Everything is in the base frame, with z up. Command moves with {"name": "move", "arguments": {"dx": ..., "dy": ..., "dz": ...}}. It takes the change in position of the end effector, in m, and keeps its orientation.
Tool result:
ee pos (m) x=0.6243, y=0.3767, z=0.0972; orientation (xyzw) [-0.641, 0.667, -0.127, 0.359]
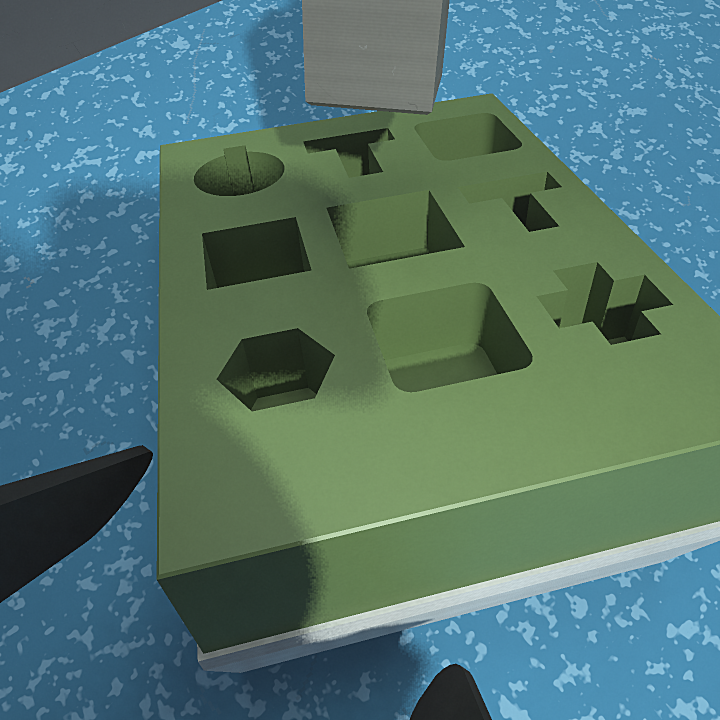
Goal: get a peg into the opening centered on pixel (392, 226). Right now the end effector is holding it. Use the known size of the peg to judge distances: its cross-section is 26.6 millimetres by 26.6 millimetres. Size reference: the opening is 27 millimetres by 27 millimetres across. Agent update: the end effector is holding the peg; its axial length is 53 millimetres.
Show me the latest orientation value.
[-0.641, 0.667, -0.127, 0.359]
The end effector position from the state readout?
x=0.6243, y=0.3767, z=0.0972
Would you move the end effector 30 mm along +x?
{"name": "move", "arguments": {"dx": 0.0300, "dy": 0.0000, "dz": 0.0000}}
